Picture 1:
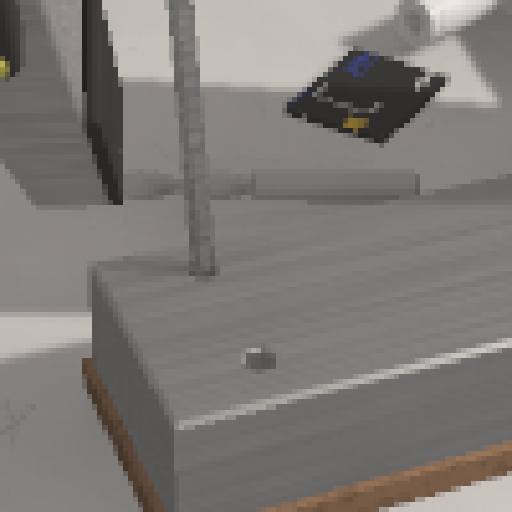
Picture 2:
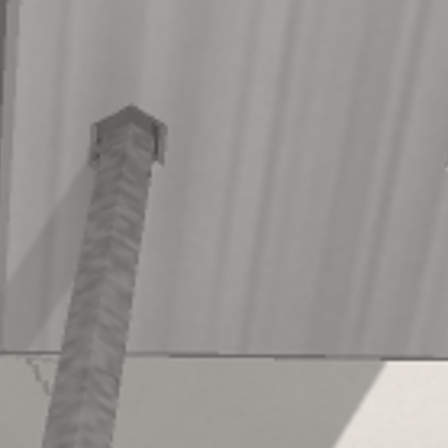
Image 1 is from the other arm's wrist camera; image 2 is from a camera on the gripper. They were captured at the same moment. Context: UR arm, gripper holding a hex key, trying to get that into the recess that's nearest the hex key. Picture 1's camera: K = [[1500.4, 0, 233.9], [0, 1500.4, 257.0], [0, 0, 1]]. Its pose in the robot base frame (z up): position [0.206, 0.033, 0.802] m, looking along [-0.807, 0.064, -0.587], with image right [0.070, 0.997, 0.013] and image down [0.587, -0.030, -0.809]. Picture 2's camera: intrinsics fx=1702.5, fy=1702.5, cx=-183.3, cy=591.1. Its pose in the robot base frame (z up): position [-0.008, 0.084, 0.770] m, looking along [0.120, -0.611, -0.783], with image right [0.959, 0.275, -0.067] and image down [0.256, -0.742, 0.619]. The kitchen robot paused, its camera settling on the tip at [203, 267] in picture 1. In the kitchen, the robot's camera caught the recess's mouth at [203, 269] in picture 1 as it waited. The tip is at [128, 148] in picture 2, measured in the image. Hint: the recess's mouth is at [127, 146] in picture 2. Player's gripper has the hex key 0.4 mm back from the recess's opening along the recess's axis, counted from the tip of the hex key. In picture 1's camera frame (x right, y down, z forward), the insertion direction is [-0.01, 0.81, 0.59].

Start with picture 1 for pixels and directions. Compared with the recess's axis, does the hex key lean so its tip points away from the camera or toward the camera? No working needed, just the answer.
toward

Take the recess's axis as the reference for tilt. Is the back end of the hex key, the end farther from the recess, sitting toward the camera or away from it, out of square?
Away from it

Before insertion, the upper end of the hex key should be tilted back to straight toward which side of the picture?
Right

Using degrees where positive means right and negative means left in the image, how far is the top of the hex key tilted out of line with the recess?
-5°
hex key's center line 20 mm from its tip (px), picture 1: [193, 151]
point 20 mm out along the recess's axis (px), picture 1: [203, 161]
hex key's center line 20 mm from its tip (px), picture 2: [101, 302]
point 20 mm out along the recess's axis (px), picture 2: [154, 292]
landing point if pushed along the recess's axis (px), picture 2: [127, 146]
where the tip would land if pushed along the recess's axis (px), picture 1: [203, 269]
